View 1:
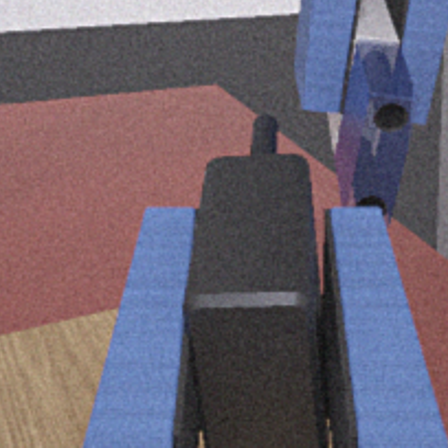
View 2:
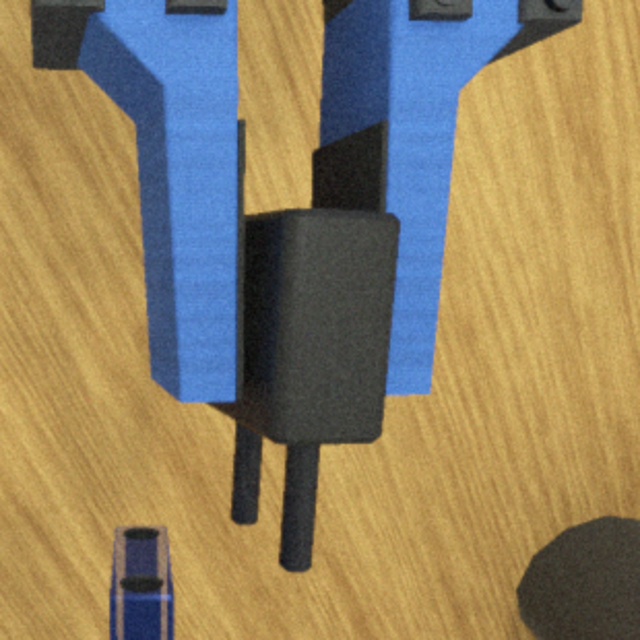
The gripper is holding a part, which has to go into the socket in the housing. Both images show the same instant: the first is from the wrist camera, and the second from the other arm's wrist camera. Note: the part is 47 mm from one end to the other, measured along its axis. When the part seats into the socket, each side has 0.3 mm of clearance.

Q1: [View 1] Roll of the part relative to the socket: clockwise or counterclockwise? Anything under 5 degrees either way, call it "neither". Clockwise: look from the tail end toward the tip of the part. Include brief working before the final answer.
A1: Across its tip, its midline runs from (258, 171) to (282, 170)
Matched to the socket, that would run from (258, 169) to (282, 172)
So it's rolled about 13° counterclockwise
Answer: counterclockwise
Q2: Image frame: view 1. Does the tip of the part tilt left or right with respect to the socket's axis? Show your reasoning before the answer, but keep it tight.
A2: Tip at (270, 171)
30 mm back along its center line: (264, 304)
If it were straight, that would be at (274, 306)
The difference has a component of 9.5 px left
At about 7.18 px/mm, that's 9.5 / 7.18 = 1.3 mm
Its tail end leans asin(1.3 / 30) = 2° that way, so its tip points right
Answer: right
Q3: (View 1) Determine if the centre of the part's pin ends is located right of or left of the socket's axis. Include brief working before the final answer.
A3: Tip at (270, 171), socket at (380, 164)
Gap along the axis ≈ 0.3 mm
Pushed straight in, it lands at (270, 169)
Its miss has a component of 109.7 px left
Scale that way ≈ 5.8 px/mm
Offset = 109.7 / 5.8 = 18.9 mm
Answer: left
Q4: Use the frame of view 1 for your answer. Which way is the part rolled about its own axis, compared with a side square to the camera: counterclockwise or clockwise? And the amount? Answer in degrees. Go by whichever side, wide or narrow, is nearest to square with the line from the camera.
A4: 7 degrees counterclockwise
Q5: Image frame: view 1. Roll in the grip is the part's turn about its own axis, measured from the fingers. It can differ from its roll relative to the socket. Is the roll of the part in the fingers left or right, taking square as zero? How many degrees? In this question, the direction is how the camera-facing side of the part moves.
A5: 5 degrees left
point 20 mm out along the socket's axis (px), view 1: (399, 247)
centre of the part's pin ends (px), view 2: (267, 543)
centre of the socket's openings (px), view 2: (141, 556)
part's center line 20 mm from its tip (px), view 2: (275, 410)
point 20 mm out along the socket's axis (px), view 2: (139, 418)
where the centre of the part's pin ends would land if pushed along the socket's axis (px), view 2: (267, 545)
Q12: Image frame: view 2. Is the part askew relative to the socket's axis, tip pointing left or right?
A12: left
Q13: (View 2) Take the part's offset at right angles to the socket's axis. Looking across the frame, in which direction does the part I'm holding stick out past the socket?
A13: To the right.
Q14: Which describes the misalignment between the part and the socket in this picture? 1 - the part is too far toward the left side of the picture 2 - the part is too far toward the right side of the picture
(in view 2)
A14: 2
